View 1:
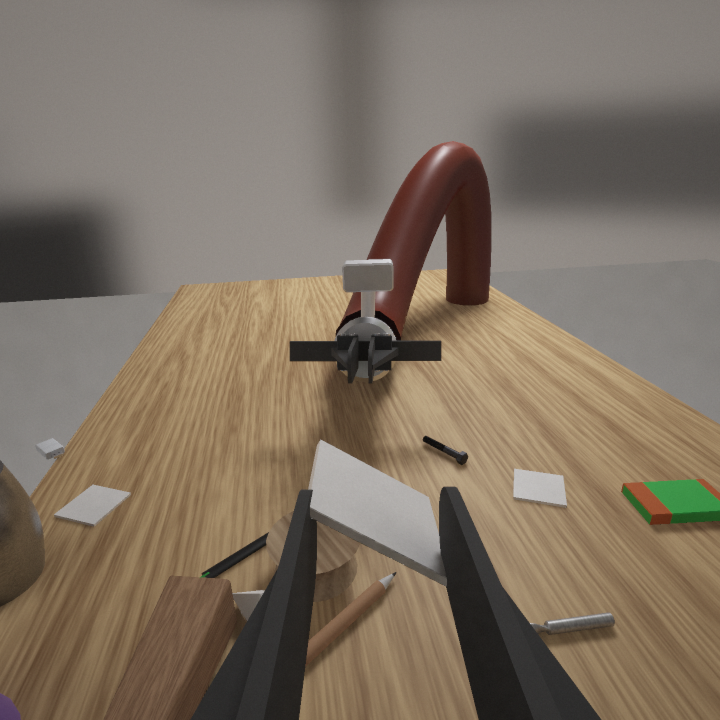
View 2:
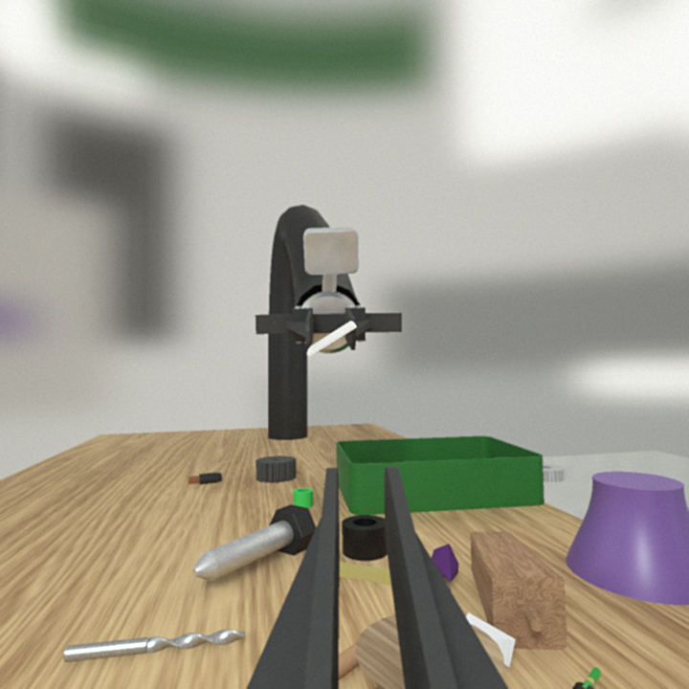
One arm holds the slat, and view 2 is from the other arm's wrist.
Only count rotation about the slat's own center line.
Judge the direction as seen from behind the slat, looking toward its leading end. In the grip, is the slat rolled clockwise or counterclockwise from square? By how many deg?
31 degrees clockwise

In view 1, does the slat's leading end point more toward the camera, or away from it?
away
